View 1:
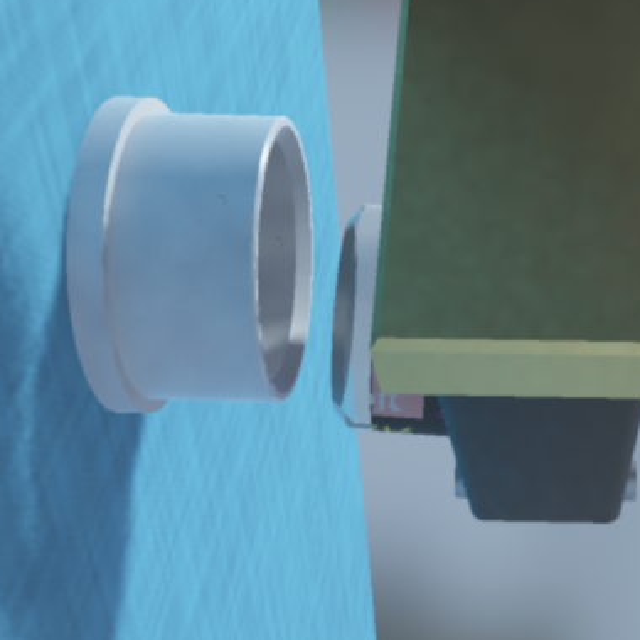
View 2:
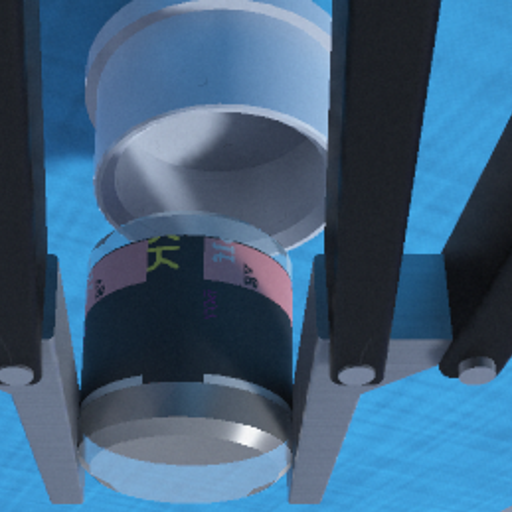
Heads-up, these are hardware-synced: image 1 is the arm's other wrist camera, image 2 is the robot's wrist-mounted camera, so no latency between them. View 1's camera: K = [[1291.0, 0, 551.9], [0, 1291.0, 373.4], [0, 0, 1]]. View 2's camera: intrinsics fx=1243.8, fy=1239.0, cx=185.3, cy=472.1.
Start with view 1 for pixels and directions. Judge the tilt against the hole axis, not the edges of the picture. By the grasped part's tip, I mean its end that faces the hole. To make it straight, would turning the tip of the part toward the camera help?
No
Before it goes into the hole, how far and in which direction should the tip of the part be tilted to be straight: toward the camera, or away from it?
3° away from the camera
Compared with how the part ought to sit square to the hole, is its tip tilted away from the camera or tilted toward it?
Toward it
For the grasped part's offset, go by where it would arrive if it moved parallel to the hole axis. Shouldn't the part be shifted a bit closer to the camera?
Yes
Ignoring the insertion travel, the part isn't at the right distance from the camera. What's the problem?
It's too far from the camera.
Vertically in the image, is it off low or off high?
Low
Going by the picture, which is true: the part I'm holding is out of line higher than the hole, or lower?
lower
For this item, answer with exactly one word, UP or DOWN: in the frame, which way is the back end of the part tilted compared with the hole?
DOWN
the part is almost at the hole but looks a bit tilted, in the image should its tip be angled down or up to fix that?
its tip should be angled down.
